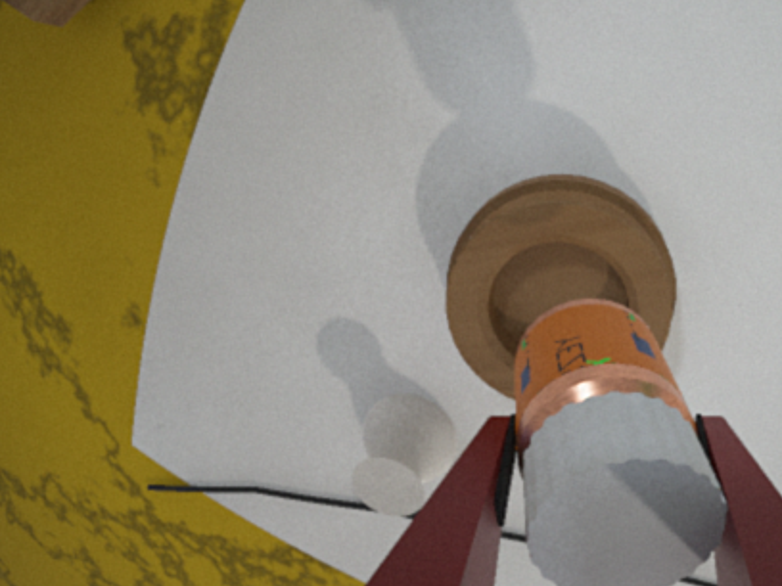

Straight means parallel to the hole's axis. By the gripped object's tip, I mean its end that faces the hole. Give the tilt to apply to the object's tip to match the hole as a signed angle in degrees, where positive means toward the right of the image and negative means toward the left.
+8°
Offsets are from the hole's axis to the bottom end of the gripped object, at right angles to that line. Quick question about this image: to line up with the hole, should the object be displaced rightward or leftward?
It should be displaced leftward.
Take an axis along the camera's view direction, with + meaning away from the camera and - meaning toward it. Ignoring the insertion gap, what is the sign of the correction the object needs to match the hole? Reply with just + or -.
+
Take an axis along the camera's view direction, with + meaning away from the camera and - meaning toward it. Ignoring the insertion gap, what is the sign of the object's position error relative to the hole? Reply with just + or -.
-
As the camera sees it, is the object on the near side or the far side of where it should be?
the near side
